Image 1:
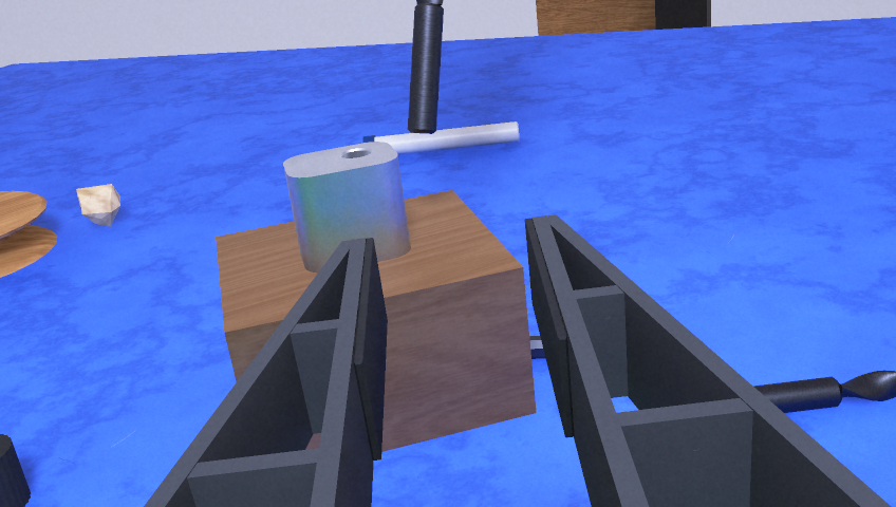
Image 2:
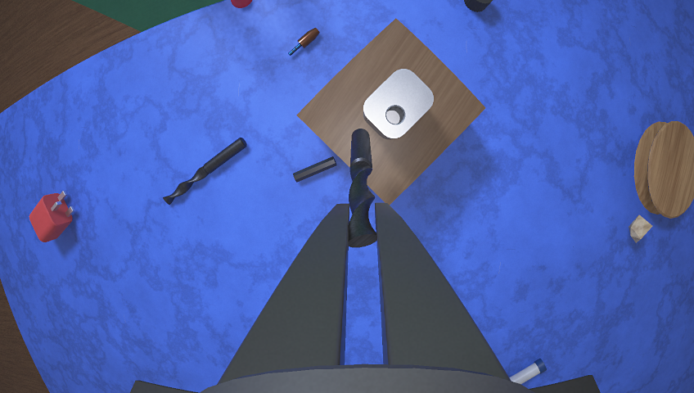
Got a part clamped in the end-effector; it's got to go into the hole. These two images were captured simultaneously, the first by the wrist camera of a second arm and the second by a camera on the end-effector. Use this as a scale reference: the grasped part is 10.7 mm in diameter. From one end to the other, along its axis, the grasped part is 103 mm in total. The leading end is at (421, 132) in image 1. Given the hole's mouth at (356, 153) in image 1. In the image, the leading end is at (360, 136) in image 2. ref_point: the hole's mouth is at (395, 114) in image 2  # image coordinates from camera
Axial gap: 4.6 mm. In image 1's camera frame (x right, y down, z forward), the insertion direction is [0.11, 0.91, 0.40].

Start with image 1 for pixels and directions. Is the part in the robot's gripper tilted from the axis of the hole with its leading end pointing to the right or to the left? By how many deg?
Left, 12 degrees
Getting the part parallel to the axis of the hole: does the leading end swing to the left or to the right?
Right
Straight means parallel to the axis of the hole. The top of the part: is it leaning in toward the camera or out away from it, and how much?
Out away from the camera, 18 degrees
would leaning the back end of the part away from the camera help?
no
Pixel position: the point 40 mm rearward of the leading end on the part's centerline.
(428, 23)
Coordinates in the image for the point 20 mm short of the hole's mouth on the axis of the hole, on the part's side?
(347, 100)
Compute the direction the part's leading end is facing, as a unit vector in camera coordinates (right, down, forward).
[-0.06, 0.99, 0.09]
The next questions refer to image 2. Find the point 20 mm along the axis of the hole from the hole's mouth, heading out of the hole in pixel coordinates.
(399, 111)
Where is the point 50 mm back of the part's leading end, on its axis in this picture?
(361, 172)
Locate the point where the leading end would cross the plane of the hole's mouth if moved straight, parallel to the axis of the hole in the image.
(360, 136)
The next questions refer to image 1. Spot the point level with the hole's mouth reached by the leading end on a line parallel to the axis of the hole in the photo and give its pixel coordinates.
(423, 144)
